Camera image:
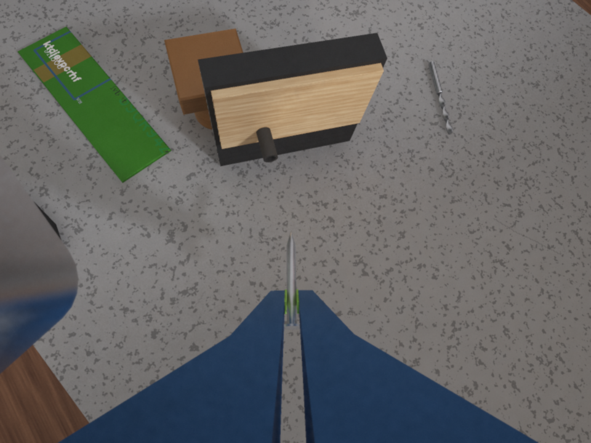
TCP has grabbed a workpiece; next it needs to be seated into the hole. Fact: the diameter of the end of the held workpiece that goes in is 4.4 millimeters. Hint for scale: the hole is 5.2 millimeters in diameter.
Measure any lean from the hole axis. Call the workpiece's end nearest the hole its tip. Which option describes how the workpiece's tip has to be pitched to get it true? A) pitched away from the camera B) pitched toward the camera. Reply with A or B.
B
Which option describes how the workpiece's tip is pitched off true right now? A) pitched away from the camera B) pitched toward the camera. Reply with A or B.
A
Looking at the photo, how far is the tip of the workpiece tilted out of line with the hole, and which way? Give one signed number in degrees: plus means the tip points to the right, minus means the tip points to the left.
13°
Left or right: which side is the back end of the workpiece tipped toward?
Left
